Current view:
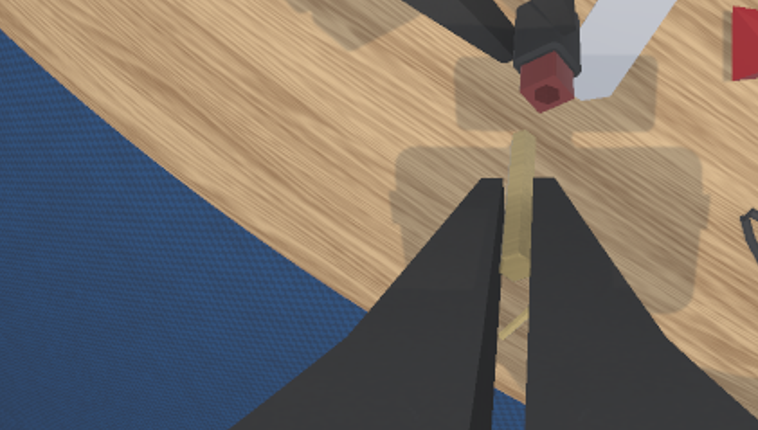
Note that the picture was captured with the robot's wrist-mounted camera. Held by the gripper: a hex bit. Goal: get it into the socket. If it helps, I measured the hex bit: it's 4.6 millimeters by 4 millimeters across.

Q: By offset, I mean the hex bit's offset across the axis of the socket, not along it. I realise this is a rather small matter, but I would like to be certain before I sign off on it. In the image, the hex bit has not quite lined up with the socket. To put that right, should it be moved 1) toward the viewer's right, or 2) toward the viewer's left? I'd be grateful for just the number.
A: 1
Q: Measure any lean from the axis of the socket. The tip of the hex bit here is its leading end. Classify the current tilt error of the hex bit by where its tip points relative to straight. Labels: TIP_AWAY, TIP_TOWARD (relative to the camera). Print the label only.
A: TIP_AWAY
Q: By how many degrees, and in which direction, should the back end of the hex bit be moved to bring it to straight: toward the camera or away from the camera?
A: 25°, away from the camera
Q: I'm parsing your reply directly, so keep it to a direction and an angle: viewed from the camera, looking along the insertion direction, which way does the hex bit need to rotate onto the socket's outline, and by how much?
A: counterclockwise 12°
